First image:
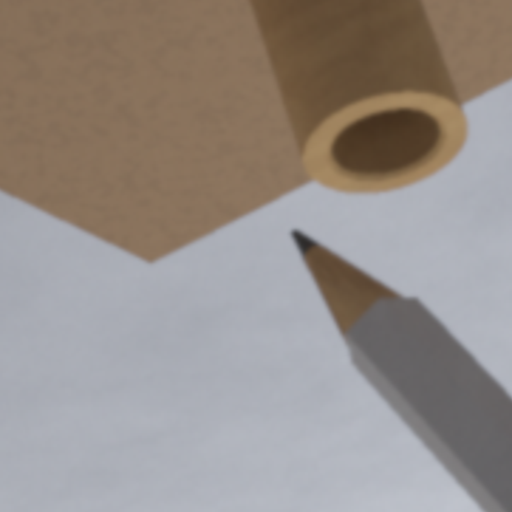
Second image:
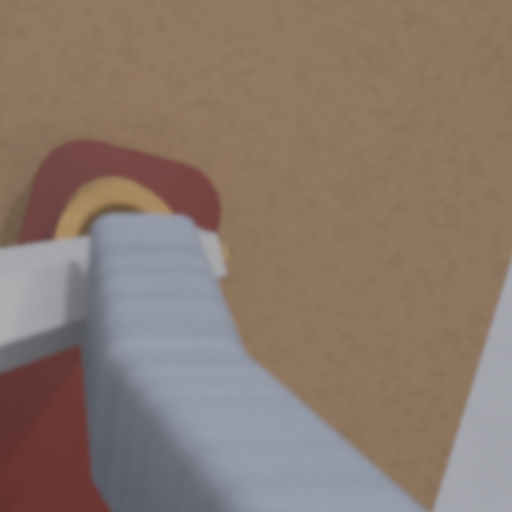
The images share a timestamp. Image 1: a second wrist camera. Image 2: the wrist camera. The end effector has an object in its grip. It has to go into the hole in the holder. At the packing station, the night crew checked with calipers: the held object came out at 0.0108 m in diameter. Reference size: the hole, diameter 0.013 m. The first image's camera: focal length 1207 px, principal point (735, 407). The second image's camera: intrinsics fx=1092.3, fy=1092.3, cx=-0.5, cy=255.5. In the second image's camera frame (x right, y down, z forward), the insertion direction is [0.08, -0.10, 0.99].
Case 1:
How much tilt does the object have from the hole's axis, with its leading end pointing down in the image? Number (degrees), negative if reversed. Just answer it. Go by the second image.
1

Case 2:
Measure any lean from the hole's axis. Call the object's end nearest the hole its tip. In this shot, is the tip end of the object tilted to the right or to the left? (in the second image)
It's tilted to the right.

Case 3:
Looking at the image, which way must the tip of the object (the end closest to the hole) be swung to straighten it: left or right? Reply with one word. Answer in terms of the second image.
left

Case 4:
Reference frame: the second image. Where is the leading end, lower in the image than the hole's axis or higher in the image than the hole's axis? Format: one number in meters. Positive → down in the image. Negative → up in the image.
0.0003

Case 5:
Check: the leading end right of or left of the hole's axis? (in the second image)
right

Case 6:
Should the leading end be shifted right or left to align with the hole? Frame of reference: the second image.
left
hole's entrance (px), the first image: (388, 145)
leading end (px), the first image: (294, 232)
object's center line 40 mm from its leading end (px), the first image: (489, 444)
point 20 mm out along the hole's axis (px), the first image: (439, 290)
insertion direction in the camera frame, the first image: [-0.38, -0.88, 0.29]
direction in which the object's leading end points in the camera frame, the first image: [-0.67, -0.63, 0.39]
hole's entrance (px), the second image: (117, 247)
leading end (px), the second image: (228, 251)
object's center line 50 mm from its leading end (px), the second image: (102, 283)
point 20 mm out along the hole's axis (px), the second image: (122, 260)
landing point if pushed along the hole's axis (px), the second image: (227, 250)
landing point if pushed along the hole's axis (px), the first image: (289, 217)
